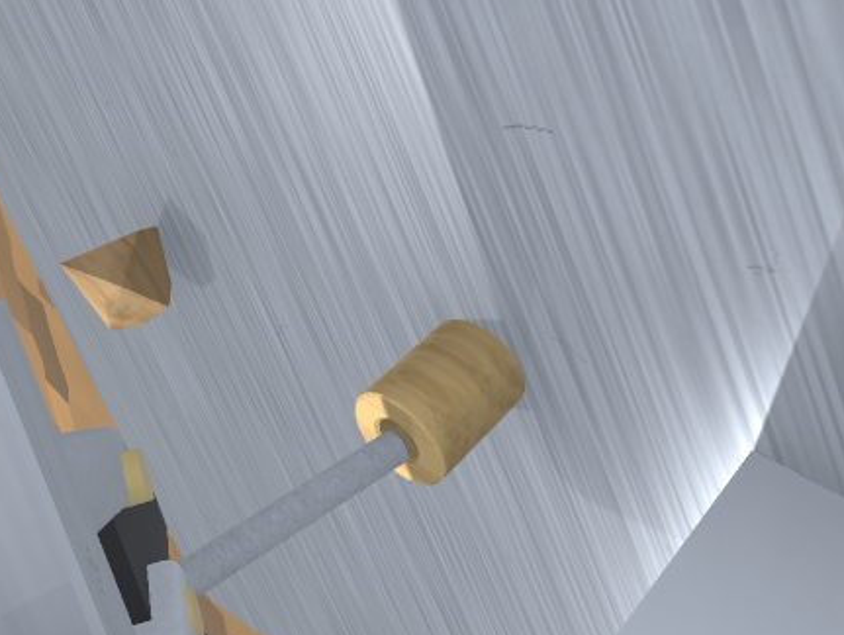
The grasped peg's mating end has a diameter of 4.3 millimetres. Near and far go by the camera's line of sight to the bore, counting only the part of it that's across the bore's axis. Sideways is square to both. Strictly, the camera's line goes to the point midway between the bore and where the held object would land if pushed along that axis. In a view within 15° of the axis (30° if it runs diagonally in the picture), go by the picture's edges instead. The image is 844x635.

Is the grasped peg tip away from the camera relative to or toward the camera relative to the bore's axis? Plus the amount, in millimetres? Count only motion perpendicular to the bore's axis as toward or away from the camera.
1 mm toward

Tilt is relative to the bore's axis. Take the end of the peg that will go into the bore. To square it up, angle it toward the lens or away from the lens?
Away from the lens

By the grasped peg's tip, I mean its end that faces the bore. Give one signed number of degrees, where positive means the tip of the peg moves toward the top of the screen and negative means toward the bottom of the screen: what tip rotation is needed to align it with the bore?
9

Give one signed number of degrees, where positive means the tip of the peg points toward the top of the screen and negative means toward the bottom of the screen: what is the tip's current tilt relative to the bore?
-9
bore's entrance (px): (396, 440)
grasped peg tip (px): (399, 444)
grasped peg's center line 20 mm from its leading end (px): (274, 524)
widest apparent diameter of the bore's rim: 51 px
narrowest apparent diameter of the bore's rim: 23 px
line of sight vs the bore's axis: 60°
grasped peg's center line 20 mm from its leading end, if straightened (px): (293, 545)
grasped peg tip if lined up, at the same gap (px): (394, 442)
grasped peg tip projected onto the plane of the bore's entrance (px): (401, 442)
